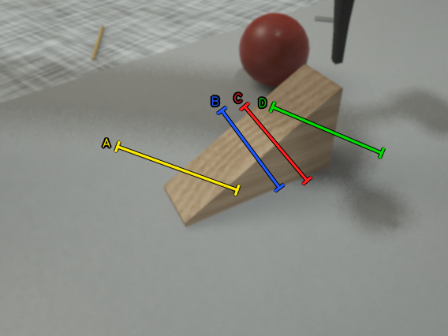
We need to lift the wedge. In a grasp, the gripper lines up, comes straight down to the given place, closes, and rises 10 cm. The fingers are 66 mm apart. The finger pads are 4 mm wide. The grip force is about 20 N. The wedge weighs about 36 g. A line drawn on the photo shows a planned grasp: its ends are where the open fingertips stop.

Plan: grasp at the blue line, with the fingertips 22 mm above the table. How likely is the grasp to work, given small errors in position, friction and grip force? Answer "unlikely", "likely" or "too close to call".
likely
